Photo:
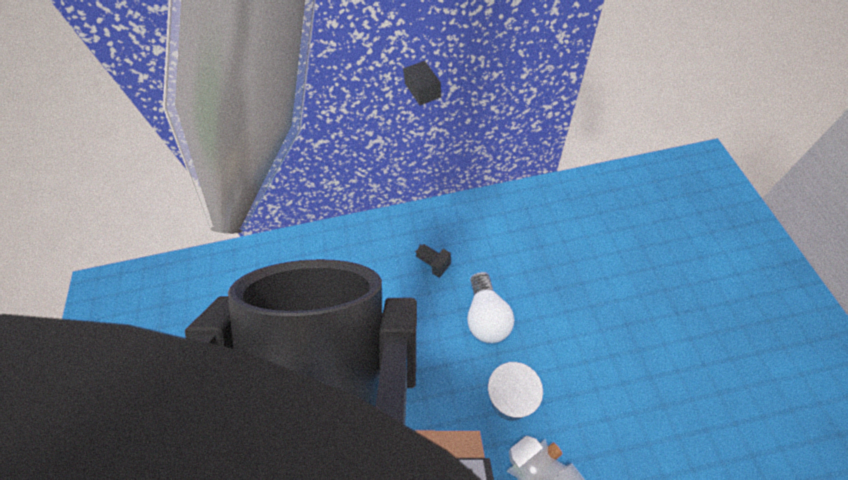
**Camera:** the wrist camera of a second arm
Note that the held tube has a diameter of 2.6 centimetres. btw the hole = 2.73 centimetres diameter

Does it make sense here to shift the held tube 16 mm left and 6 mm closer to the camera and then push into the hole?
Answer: Not yet. That move goes the wrong way. Swing the held tube's tail end 10° left, pivoting on its tip. Move the held tube 16 mm right and 6 mm closer to the camera. Then push it straight in.
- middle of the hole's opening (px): (307, 282)
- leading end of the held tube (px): (226, 230)
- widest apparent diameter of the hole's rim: 128 px
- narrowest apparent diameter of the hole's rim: 44 px
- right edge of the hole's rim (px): (367, 275)
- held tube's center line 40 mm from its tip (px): (243, 34)
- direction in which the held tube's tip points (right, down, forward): [-0.17, 0.97, 0.20]
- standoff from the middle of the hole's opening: 12 mm
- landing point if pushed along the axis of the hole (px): (231, 280)
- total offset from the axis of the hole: 17 mm
